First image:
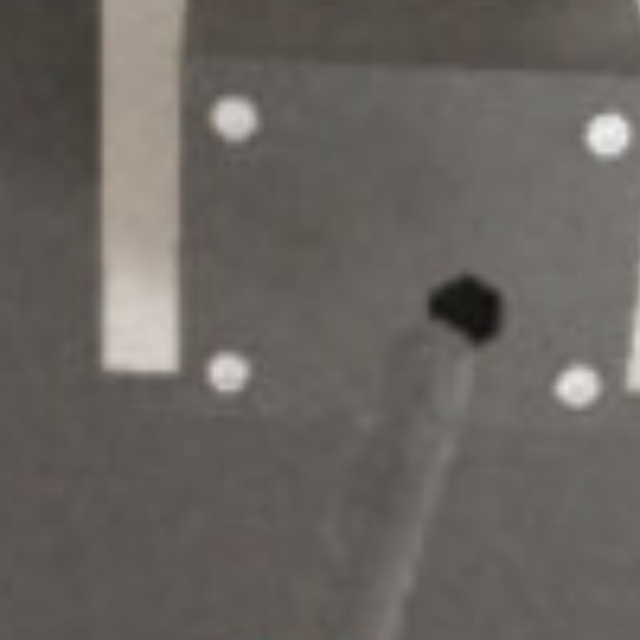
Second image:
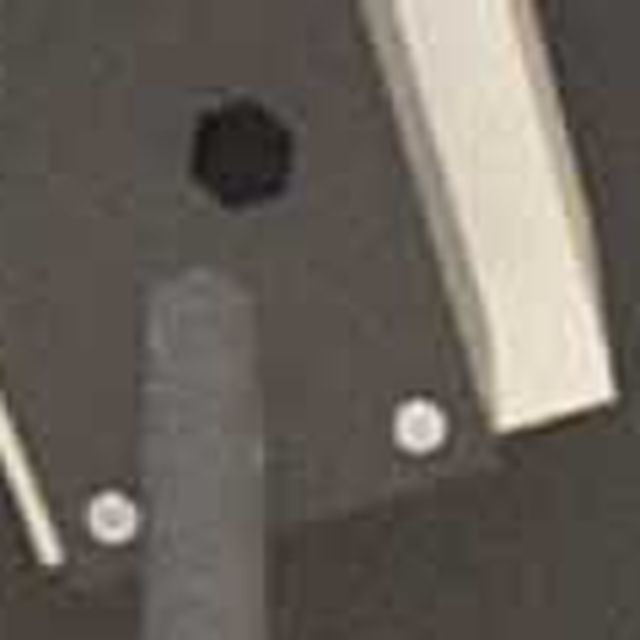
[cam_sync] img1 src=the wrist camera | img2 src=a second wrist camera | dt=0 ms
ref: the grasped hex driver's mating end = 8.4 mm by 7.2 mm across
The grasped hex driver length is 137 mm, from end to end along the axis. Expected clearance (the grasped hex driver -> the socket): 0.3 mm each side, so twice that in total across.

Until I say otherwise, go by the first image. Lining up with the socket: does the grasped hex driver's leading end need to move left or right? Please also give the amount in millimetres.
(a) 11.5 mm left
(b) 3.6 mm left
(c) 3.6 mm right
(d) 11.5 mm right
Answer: c

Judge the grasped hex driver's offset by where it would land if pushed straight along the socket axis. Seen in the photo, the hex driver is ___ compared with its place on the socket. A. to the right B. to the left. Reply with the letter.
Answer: B

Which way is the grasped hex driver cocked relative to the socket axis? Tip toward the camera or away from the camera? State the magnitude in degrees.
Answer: away, 3°

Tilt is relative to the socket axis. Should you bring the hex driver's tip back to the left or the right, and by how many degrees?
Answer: The left, 11°

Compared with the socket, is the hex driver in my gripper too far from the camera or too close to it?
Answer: It's too close to the camera.

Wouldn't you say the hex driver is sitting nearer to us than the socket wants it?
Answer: Yes

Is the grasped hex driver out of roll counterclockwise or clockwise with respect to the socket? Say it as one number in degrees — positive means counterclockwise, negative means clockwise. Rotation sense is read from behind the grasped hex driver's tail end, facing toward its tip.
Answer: +4

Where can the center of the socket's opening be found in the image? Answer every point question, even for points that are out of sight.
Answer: (464,314)

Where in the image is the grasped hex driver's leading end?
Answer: (434,356)

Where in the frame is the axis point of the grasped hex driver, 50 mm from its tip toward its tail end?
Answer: (349,603)

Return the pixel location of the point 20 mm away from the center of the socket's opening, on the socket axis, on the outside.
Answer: (477,399)

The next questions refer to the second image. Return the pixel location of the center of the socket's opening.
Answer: (241,156)

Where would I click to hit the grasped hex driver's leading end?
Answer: (201,312)

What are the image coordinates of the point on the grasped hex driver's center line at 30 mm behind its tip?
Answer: (203,551)

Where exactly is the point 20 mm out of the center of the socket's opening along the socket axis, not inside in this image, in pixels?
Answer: (230,244)

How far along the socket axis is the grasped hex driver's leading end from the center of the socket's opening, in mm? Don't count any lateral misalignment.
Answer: 19.0 mm

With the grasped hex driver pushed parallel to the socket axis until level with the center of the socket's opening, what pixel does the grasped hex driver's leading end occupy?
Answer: (213,226)

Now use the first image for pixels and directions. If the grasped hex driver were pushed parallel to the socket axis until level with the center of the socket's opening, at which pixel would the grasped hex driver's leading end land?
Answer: (424,277)
